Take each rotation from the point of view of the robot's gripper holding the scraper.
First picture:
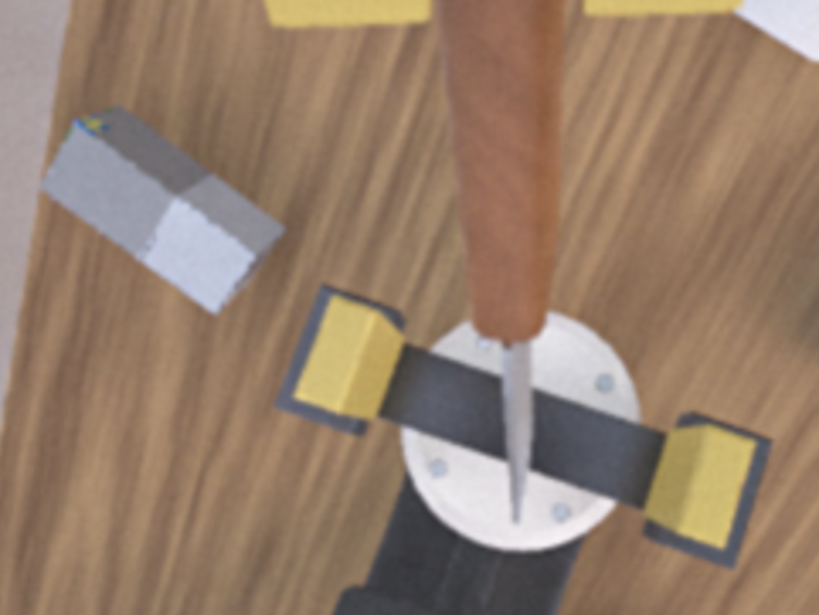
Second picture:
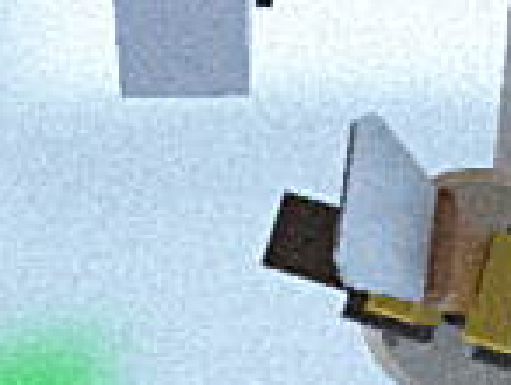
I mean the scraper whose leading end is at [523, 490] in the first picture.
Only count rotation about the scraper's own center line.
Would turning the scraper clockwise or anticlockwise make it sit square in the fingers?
Anticlockwise
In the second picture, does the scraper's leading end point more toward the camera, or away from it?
Toward
